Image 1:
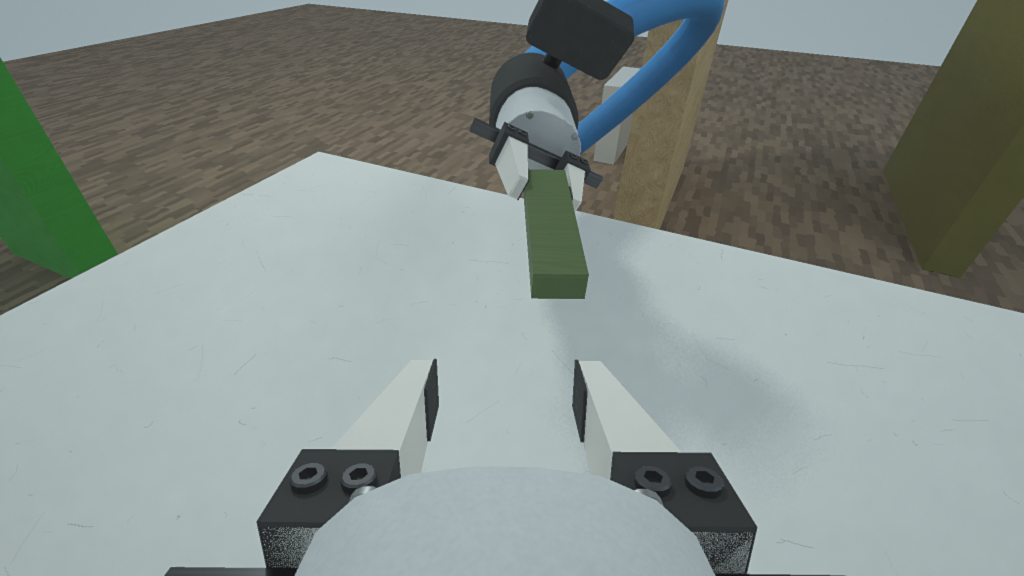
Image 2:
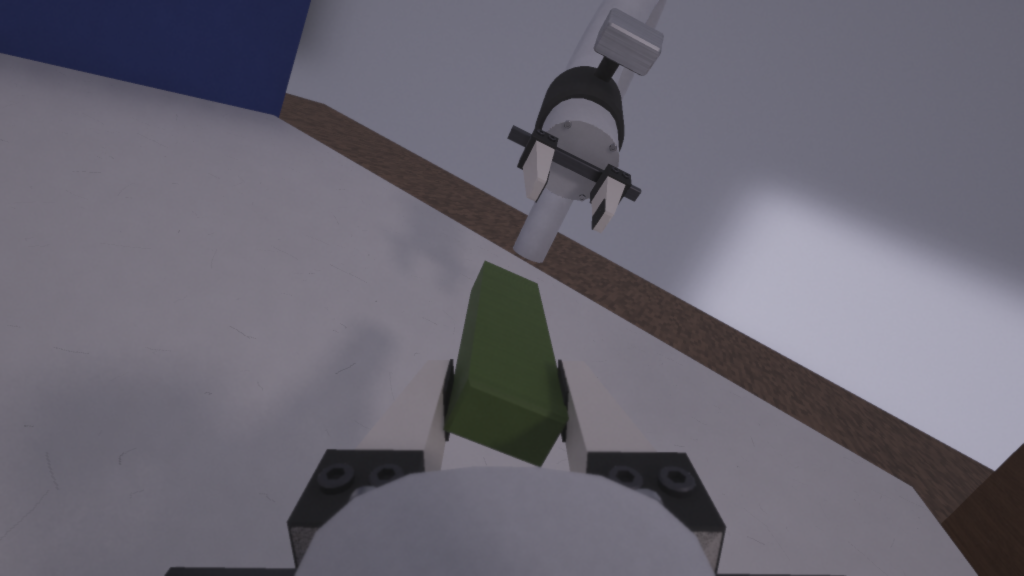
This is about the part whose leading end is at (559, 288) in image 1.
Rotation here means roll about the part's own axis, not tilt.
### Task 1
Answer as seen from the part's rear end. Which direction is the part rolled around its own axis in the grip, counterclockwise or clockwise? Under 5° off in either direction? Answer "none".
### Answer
Clockwise
